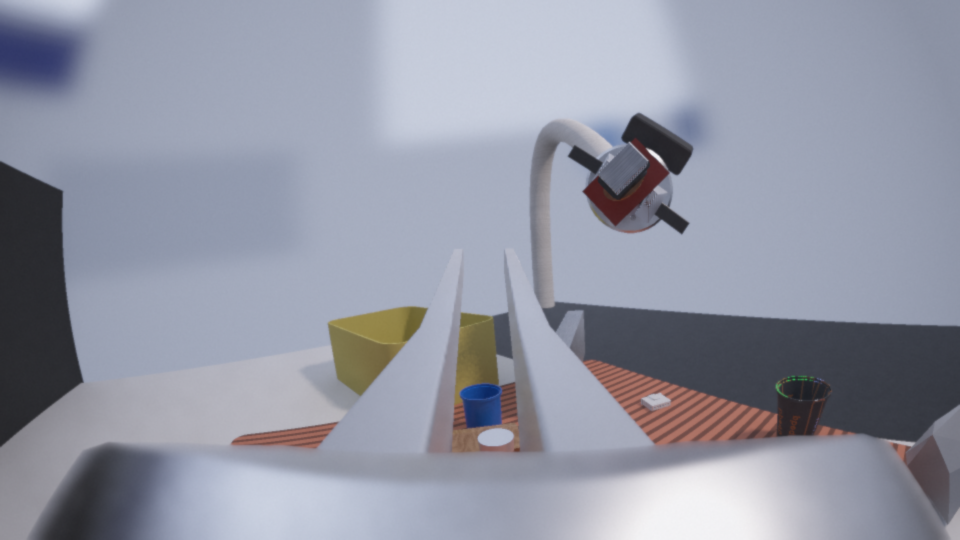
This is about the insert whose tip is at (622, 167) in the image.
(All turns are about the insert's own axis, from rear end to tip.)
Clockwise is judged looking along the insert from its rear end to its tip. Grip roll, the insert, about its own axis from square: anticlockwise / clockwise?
anticlockwise
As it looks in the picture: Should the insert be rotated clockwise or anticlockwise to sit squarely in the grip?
anticlockwise
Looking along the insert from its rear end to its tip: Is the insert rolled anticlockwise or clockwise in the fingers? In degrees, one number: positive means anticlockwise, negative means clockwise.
13
